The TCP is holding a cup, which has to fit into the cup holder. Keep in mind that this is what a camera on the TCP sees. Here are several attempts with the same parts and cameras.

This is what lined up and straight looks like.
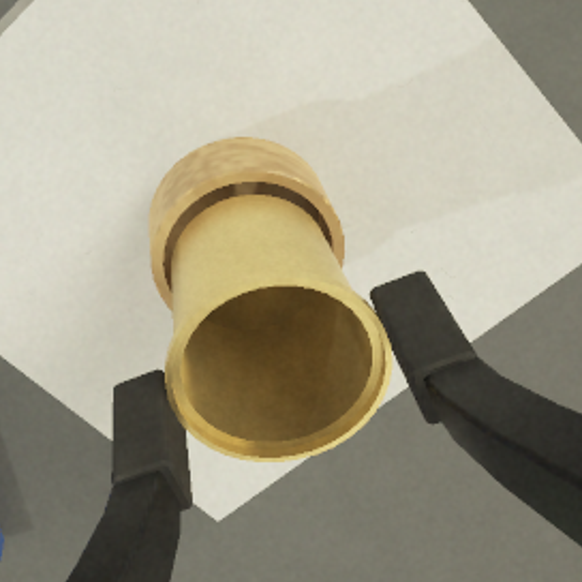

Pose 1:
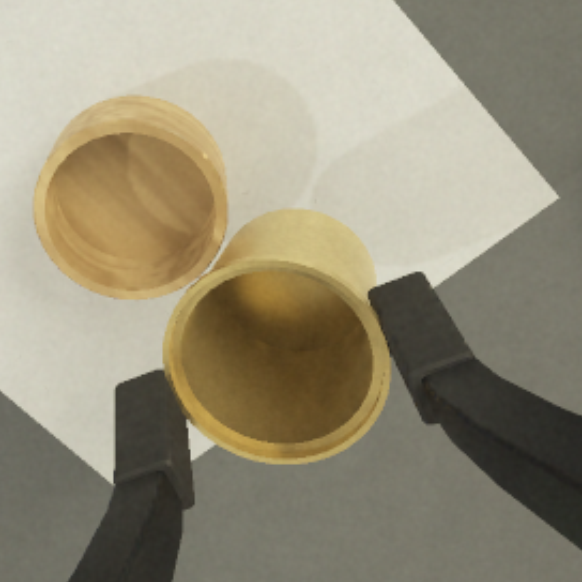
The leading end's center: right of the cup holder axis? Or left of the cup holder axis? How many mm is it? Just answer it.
31 mm right
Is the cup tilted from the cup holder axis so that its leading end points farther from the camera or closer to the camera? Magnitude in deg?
6 degrees farther
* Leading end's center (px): [295, 283]
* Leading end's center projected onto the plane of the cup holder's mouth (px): [294, 274]
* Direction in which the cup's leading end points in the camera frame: [0.26, -0.33, 0.91]

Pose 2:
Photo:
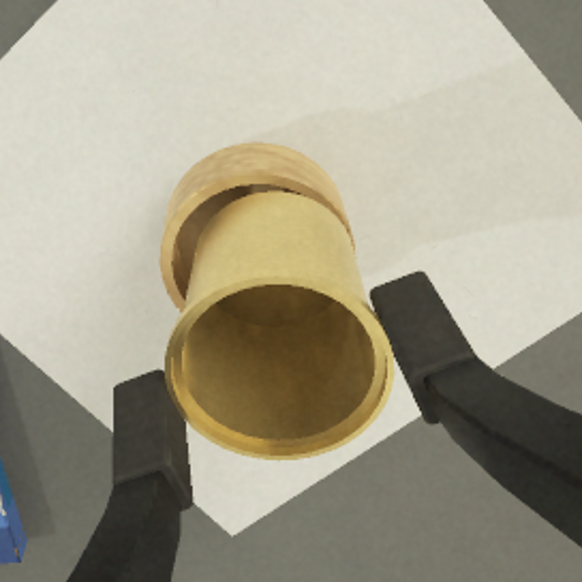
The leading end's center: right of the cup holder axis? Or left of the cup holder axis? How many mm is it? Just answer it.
3 mm right
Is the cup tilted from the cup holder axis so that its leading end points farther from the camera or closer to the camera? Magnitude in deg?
3 degrees closer
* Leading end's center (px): [273, 262]
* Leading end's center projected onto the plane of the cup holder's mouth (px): [273, 258]
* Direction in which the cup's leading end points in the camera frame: [0.11, -0.48, 0.87]

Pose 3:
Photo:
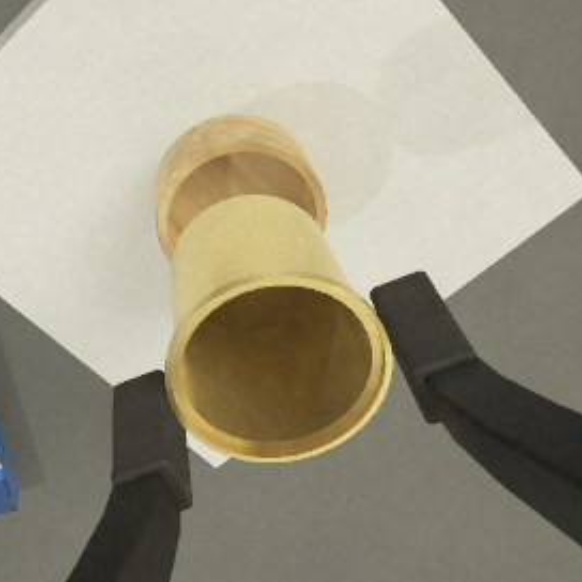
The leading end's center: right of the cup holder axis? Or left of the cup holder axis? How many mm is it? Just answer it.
1 mm left
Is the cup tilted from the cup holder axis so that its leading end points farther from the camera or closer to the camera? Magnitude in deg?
0 degrees
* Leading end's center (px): [249, 266]
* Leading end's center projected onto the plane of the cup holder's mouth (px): [234, 206]
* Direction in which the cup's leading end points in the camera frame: [-0.02, -0.47, 0.88]
